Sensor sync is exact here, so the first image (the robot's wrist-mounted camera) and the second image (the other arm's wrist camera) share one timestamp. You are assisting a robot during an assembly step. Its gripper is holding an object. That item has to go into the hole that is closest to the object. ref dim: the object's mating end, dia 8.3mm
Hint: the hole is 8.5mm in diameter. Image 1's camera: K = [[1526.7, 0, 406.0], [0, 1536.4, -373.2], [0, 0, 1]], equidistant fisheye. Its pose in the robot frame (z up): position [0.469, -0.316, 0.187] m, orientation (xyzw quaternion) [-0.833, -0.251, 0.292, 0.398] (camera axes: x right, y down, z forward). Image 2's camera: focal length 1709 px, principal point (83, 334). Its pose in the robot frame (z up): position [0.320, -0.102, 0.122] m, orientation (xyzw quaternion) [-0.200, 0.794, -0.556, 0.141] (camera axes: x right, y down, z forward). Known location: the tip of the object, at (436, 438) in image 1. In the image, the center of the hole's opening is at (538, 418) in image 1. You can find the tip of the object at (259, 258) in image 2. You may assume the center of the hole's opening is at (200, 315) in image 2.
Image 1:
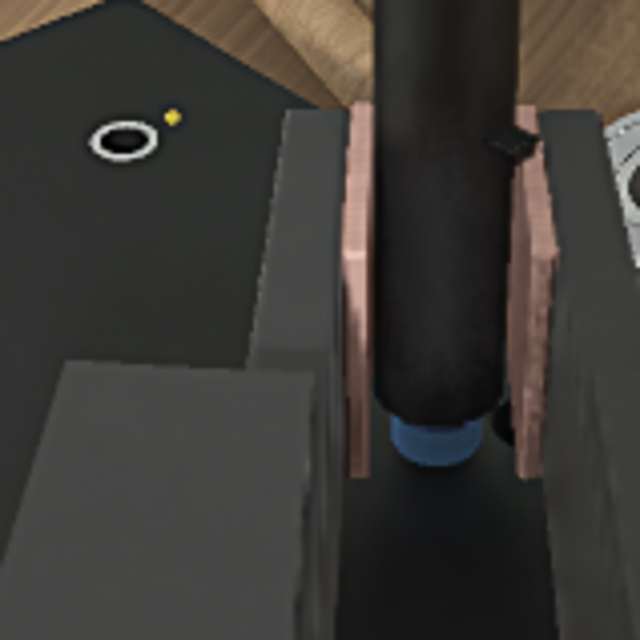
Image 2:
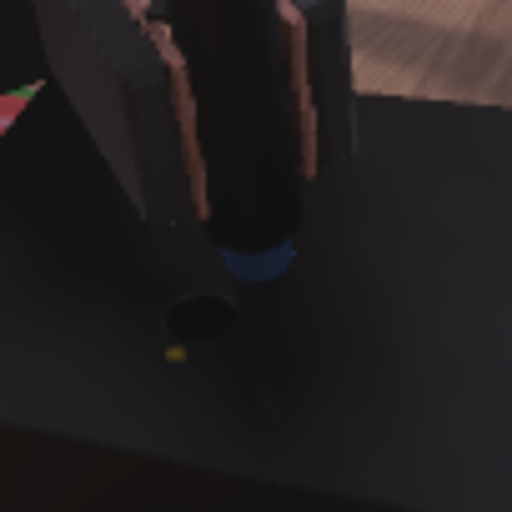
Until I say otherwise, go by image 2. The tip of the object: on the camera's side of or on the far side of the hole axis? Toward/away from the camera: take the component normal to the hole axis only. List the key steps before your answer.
Image 2: tip at (259, 258), hole at (200, 315)
Image 1: tip at (436, 438), hole at (538, 418)
Let g be the gap along the axis, d the offset away from image 2's camera, and s the offset to the right in image 2
s ≈ 8.3 mm
In image 2 it looks 5.5 mm out along the axis: 0.77 g + 0.64 d - 0.02 s = 5.5
In image 1 it looks -2.5 mm out along the axis: 0.71 g - 0.7 d + 0.12 s = -2.5
Solving: g = 1.7 mm, d = 6.8 mm
So: Far side
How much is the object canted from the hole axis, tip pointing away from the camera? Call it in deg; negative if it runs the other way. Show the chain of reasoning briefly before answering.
If it were straight, the object would be seen about 52° from end-on
It's seen about 47° from end-on
Its tail end leans 52 - 47 = 5° towards the camera, so its tip points away from the camera
So: 5
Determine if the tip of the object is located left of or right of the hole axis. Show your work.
Tip at (259, 258), hole at (200, 315)
Gap along the axis ≈ 1.7 mm
Pushed straight in, it lands at (261, 269)
Its miss has a component of 67.8 px right
Scale that way ≈ 8.18 px/mm
Offset = 67.8 / 8.18 = 8.3 mm
So: Right
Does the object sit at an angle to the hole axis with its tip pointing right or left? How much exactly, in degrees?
0°
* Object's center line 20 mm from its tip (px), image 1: (441, 270)
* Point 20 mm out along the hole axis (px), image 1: (546, 263)
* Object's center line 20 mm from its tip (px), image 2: (240, 132)
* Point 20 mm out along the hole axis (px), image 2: (174, 183)
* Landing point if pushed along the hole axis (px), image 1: (436, 450)
